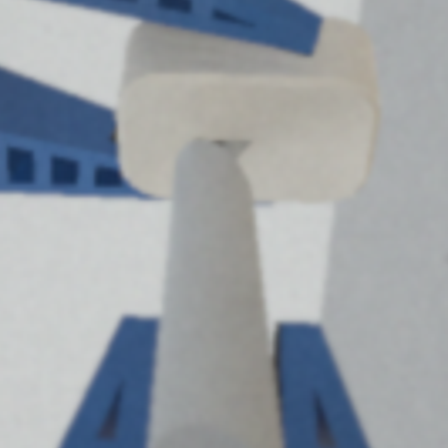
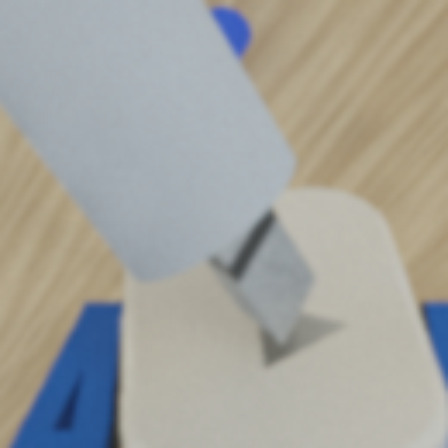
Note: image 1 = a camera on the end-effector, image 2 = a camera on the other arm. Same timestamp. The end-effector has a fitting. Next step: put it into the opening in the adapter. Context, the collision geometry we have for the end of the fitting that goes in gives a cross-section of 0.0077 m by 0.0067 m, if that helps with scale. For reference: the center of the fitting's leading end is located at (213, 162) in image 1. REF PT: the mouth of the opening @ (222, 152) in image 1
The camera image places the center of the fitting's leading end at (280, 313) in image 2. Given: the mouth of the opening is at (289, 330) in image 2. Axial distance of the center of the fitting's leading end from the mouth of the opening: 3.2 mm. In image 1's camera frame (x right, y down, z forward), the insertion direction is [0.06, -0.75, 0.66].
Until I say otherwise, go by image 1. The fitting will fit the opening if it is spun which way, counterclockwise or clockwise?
clockwise

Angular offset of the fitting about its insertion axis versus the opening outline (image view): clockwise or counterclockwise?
counterclockwise

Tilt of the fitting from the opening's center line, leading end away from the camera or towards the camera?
Away

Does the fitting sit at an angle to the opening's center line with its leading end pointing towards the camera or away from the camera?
Away

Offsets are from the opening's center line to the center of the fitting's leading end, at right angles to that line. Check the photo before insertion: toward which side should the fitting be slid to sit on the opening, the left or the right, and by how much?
The right, 1 mm

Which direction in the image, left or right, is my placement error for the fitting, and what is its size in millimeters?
Left, 1 mm

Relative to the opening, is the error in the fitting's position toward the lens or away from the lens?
Toward the lens

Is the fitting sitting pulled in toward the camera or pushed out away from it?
Pulled in toward the camera, 1 mm.
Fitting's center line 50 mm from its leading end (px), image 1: (216, 313)
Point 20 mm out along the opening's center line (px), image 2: (284, 140)
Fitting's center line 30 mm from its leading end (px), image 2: (94, 36)
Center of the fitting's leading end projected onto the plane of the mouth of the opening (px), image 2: (281, 341)
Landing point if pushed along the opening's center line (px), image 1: (214, 148)
